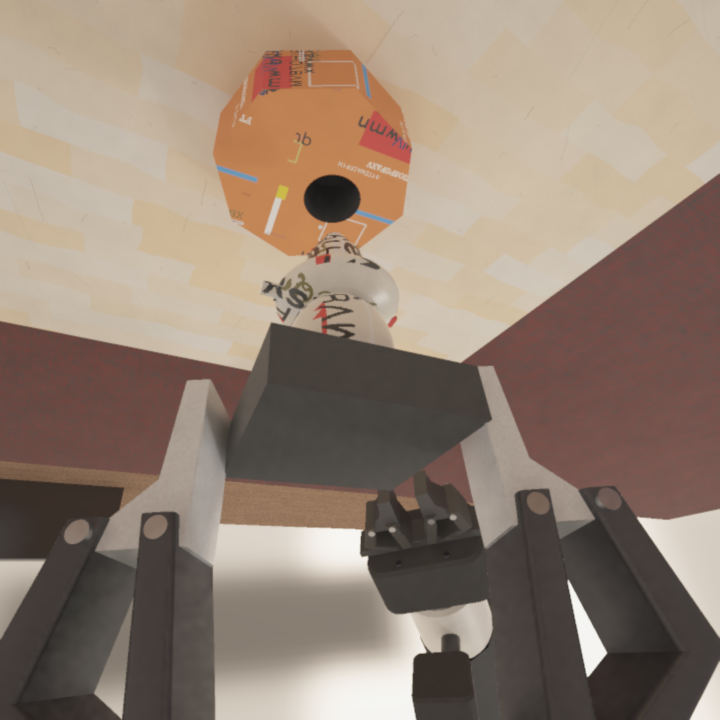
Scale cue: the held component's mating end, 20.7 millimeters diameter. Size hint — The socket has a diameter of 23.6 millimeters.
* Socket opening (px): (332, 200)
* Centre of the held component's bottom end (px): (334, 241)
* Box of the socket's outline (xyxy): [303, 174, 360, 223]
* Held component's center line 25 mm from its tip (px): (337, 290)
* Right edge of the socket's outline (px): (360, 198)
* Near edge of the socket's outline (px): (330, 174)
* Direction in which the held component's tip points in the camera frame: [-0.06, -0.81, 0.58]
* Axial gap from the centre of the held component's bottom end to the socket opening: 28.3 mm
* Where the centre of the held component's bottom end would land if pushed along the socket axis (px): (331, 192)
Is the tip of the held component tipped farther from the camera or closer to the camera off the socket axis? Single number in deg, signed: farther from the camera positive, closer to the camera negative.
3
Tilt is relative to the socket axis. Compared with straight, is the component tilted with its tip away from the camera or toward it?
It's tilted with its tip away from the camera.
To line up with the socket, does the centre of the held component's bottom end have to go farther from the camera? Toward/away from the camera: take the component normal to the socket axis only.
Yes
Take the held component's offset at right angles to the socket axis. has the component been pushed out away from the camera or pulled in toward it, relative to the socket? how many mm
pulled in toward the camera, 3.5 mm
